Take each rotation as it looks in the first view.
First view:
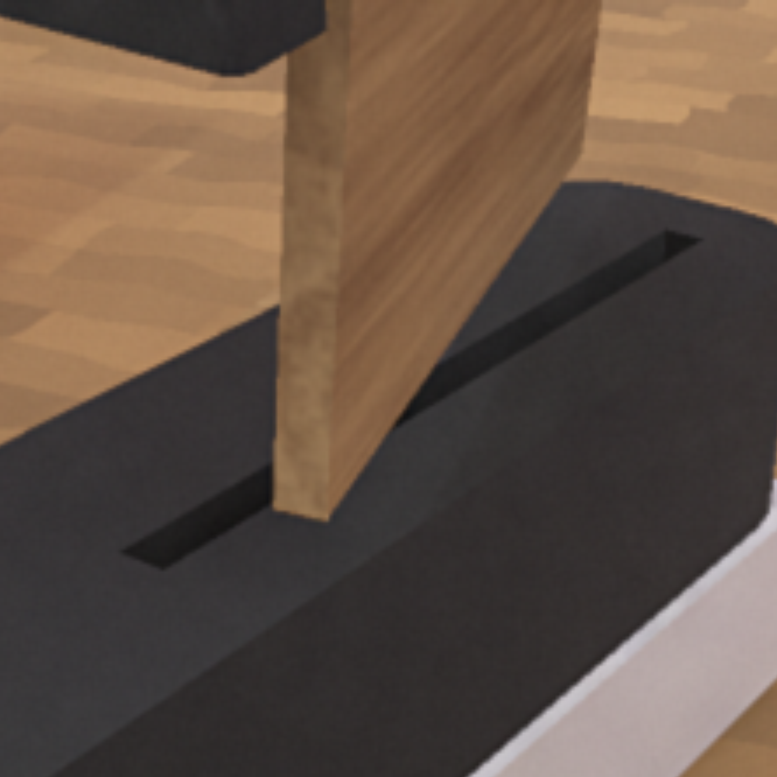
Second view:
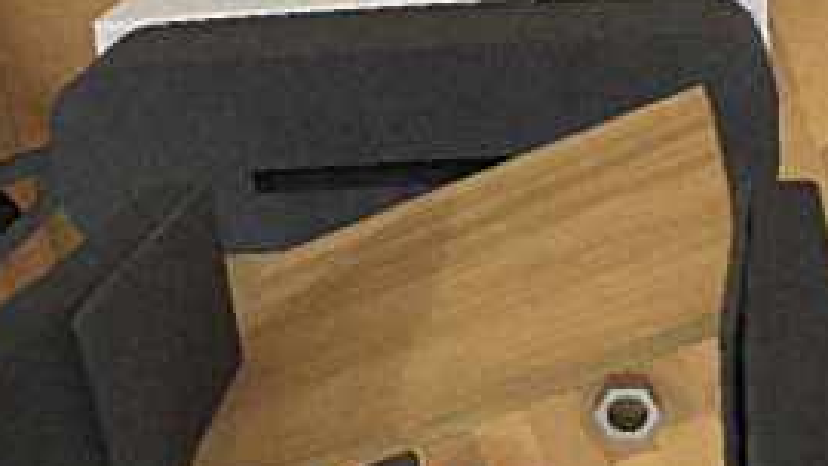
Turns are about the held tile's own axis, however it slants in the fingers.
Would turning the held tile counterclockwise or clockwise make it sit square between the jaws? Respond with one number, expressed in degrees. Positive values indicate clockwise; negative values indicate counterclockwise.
19
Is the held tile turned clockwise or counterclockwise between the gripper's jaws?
Counterclockwise
